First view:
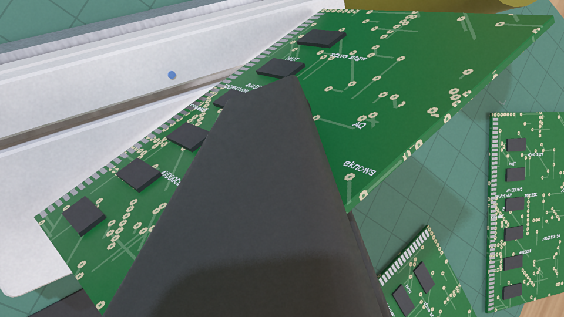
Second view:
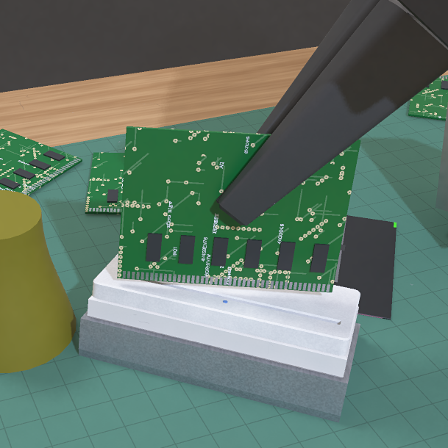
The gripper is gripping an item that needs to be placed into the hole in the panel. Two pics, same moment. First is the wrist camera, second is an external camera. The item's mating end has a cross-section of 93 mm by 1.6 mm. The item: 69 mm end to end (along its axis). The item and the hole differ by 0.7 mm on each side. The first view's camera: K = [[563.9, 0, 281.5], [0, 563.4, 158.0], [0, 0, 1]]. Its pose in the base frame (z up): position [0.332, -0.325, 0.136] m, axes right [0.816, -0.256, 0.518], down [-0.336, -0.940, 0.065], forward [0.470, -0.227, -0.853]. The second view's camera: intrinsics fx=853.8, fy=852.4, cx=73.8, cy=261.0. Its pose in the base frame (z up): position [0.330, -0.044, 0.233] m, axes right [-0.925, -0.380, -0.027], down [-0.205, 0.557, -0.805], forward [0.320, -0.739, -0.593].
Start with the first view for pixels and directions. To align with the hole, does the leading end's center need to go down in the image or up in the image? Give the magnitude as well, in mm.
0.4 mm up
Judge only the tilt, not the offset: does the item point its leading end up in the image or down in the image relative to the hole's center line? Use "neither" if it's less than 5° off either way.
neither
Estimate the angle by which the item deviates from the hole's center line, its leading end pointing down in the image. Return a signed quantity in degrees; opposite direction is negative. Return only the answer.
2
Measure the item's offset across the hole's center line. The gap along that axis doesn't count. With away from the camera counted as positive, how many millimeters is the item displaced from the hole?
4.2 mm
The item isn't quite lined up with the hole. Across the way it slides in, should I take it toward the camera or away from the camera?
toward
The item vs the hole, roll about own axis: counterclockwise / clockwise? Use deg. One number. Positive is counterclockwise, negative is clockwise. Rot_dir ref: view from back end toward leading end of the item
17
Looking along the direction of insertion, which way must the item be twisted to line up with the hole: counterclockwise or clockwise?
clockwise
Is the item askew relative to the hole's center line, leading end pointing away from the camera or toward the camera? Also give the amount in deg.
1° away
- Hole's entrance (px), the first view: (175, 93)
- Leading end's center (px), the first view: (195, 103)
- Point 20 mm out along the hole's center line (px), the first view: (211, 108)
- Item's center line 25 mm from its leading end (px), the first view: (246, 120)
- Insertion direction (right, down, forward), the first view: [-0.56, -0.27, 0.78]
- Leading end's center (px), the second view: (223, 284)
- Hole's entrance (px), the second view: (227, 297)
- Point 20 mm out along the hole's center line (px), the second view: (234, 255)
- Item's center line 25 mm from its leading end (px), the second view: (230, 232)
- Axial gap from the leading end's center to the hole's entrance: 4.1 mm
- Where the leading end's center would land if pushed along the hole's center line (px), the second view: (222, 293)
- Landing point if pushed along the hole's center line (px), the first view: (188, 100)
